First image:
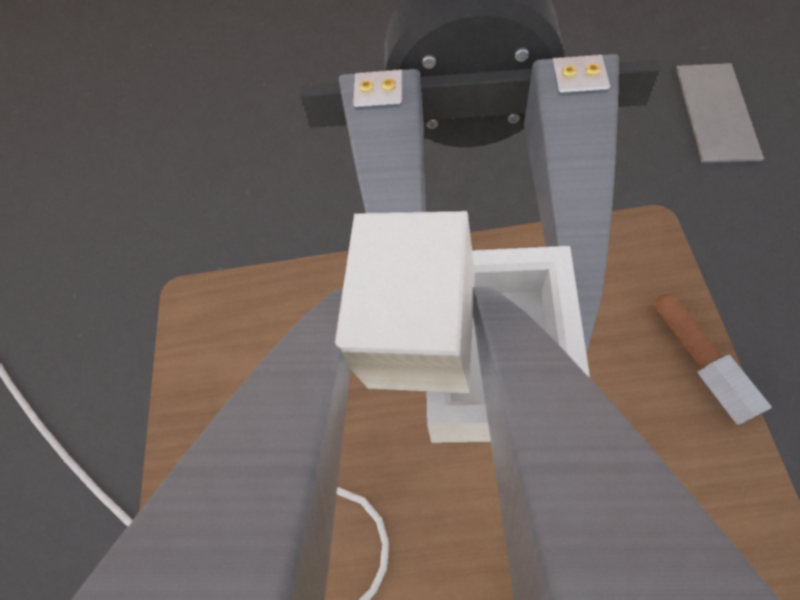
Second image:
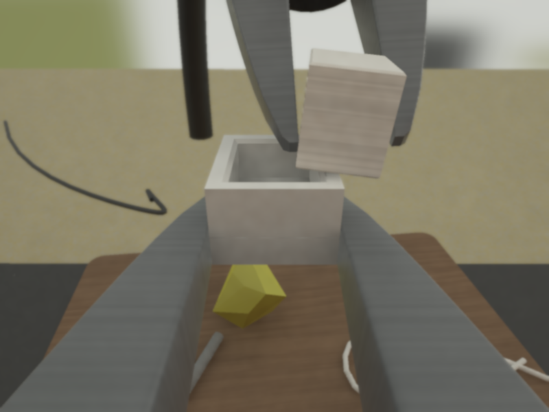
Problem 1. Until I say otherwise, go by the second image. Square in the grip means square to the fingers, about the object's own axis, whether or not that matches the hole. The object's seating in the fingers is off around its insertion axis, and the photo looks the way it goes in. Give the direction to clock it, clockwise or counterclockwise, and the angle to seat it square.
counterclockwise, 6°
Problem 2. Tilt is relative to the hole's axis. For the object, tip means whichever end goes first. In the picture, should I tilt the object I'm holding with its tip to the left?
No
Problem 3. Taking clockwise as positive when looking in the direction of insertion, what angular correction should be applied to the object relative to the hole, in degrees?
-6°
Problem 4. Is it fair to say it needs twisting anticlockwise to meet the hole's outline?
Yes
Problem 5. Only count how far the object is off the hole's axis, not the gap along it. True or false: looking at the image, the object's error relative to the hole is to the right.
True
